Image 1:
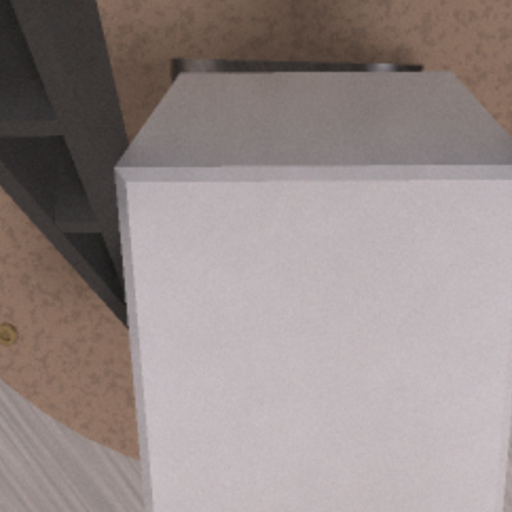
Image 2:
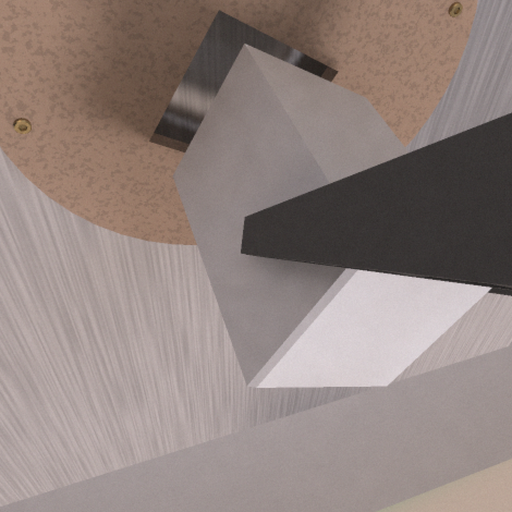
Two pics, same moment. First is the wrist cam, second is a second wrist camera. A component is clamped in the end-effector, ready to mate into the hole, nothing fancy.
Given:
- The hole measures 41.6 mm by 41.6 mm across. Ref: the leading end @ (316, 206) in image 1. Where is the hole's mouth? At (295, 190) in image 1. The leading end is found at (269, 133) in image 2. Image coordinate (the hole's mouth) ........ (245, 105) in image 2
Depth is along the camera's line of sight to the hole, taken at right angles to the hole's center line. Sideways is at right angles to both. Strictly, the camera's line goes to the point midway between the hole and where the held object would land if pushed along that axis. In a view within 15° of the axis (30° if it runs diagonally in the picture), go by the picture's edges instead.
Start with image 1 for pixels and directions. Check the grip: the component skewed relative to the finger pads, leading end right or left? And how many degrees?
0.0 degrees
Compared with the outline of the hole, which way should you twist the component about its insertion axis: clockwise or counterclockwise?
Twist it clockwise.
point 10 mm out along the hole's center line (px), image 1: (294, 204)
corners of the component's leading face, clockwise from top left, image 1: (189, 80), (442, 78), (429, 320), (202, 322)
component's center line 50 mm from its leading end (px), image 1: (321, 306)
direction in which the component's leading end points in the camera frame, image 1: [-0.01, -0.49, 0.87]
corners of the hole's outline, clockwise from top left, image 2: (218, 9), (338, 71), (265, 177), (148, 141)
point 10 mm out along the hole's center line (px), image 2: (256, 125)
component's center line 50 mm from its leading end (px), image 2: (341, 262)
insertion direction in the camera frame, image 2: [-0.36, -0.72, 0.60]
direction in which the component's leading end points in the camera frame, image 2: [-0.36, -0.72, 0.59]
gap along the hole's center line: 12.4 mm
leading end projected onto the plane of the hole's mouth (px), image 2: (255, 109)
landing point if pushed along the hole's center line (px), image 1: (315, 189)
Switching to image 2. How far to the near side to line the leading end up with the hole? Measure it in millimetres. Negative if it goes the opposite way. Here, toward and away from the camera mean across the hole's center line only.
2.8
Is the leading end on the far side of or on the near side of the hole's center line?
far side
